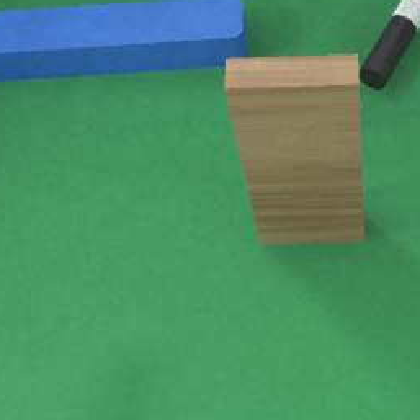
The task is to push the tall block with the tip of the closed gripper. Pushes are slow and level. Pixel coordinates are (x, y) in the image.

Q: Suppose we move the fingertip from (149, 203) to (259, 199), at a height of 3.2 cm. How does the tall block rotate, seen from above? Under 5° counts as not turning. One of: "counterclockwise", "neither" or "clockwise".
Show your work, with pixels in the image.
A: In the image, it goes mostly right.
The center of mass is at (303, 160). Projected to the push's height, it's at (308, 197).
The push's line passes through the center of mass.
Pushing right, through the center of mass, slides it with almost no turn.
Answer: neither
